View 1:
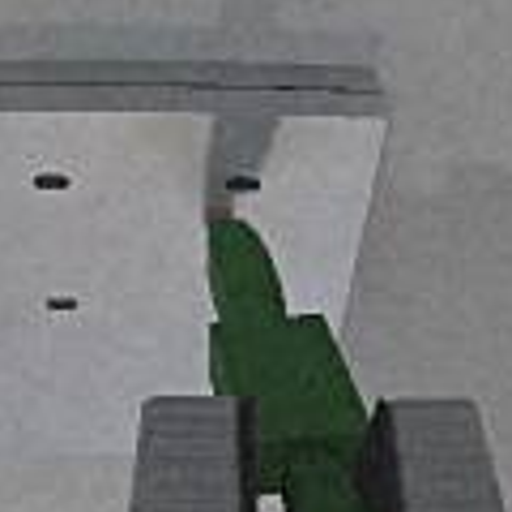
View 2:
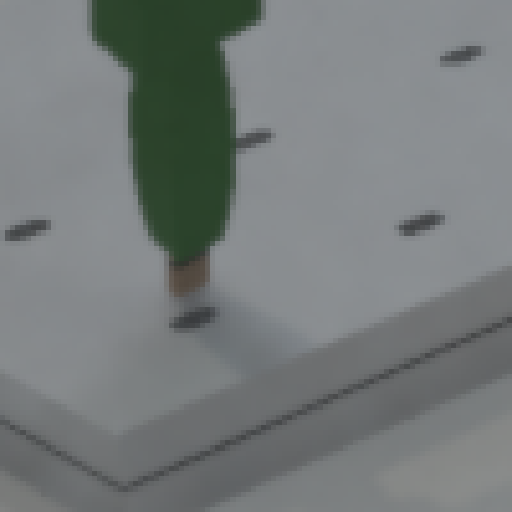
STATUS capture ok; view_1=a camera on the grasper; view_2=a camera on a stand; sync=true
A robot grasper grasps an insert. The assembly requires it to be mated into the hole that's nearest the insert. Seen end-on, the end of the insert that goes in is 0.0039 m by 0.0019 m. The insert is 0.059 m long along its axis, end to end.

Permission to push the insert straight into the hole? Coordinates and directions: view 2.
Not yet. Swing the insert's tail end 3 deg left and 19 deg farther from the camera, pivoting on its tip. Shift the insert 5.3 mm closer to the camera. Then slide it straight in.
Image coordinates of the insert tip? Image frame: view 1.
[217, 213]
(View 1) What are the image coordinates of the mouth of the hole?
[242, 184]
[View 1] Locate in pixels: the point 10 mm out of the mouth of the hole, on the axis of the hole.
[246, 247]
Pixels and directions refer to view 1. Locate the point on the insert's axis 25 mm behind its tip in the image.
[260, 330]
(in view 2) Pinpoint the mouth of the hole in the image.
[194, 319]
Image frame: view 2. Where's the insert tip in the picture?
[189, 283]
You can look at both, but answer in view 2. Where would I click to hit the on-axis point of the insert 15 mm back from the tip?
[183, 147]
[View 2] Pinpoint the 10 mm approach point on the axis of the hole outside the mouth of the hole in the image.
[181, 205]
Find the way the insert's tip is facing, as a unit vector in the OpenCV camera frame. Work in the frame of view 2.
[-0.07, 0.63, 0.77]
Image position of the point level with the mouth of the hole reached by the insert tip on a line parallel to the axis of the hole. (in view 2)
[189, 289]
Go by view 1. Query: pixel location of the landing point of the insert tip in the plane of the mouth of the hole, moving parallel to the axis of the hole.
[217, 210]
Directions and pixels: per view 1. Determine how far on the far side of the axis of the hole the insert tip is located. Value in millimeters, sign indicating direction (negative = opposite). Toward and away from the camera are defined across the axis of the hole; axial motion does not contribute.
4.1
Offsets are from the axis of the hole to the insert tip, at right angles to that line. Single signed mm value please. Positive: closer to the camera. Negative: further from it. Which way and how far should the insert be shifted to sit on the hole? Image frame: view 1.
4.1
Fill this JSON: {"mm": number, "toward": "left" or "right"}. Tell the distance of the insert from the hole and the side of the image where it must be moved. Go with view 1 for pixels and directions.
{"mm": 3.2, "toward": "right"}
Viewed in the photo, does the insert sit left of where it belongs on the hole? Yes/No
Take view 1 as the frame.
Yes
